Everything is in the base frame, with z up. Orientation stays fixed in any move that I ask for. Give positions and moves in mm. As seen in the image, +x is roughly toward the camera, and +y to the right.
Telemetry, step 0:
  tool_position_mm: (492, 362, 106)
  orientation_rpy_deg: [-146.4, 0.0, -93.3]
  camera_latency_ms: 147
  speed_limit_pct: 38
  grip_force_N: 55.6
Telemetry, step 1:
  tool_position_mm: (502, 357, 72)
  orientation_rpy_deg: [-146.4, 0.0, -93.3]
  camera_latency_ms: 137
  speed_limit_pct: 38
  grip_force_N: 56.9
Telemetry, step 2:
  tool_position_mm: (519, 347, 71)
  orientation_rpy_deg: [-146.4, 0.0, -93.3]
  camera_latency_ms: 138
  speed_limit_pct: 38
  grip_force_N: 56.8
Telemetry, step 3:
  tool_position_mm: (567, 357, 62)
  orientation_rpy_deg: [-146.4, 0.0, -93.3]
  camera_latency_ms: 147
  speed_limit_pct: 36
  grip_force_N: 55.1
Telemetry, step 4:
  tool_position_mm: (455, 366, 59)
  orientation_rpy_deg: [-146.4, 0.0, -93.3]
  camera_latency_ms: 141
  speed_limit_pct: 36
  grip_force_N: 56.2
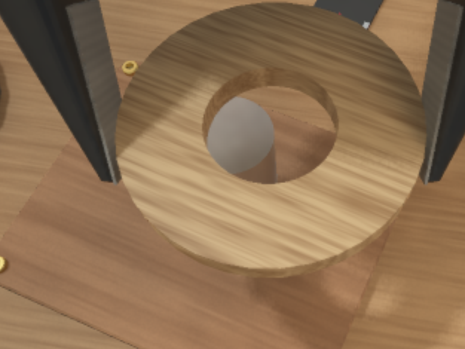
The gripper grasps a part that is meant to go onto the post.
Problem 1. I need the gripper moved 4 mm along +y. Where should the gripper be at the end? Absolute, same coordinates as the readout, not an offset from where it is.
(455, 370, 59)
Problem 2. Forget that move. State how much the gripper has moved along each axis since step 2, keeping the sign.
(-64, 19, -12)
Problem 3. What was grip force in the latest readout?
56.2 N
